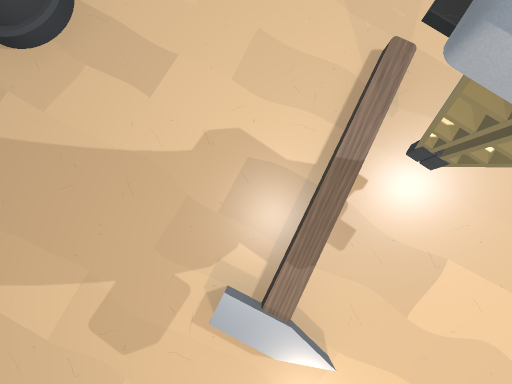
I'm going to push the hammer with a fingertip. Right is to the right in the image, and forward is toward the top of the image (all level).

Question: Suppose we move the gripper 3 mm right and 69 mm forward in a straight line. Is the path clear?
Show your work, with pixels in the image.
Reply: Path of the gripper's tip: (421, 157) to (419, 62)
Height above the table: 50 mm to 50 mm
Nothing is in the way.
Answer: Yes.
